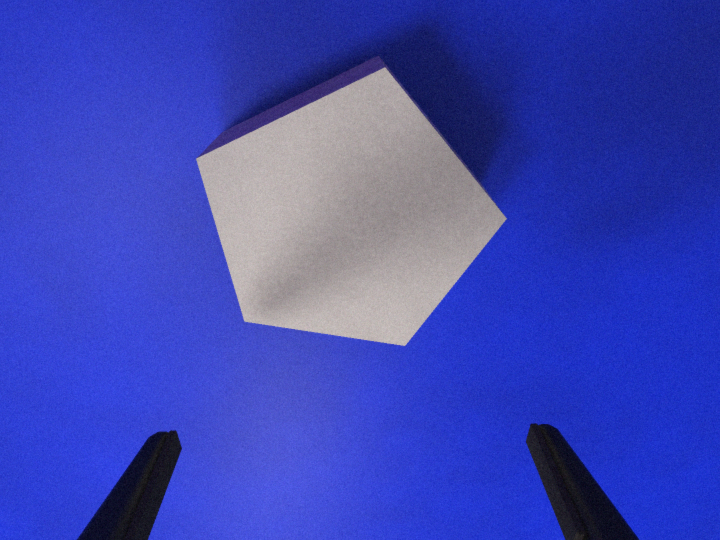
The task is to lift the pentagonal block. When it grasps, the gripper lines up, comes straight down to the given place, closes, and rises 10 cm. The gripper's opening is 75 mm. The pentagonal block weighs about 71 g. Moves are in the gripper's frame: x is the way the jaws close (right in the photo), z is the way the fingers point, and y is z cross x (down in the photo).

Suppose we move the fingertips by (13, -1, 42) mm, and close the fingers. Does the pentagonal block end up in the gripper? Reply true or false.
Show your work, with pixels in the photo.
Open fingertips: (271, 315) and (524, 311)
Their height above the table: 13 mm
Way in: clear.
The fingers overlap it by 11 mm from their tips.
They meet a corner or a slope.
That's too steep for friction to hold.
Answer: false
